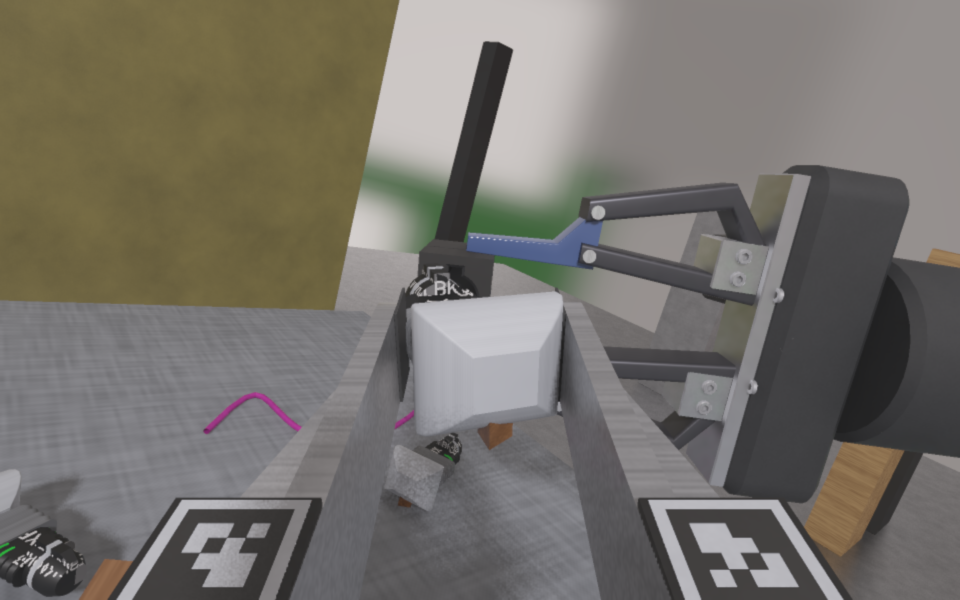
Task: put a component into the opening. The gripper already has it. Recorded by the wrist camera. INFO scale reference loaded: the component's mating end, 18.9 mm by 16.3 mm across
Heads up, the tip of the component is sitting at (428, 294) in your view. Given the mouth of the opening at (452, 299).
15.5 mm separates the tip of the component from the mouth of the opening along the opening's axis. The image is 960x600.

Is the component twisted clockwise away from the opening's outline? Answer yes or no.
No

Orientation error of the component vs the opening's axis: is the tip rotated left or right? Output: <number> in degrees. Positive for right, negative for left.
-22

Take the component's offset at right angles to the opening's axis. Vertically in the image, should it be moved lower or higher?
Lower

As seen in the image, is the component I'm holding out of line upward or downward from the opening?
upward

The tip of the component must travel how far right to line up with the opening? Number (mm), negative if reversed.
5.9

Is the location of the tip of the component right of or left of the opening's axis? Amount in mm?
5.9 mm left

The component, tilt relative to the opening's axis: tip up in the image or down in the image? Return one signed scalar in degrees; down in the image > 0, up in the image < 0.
-4
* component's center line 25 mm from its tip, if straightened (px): (414, 315)
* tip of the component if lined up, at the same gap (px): (447, 310)
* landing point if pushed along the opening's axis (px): (434, 284)
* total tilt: 22 degrees
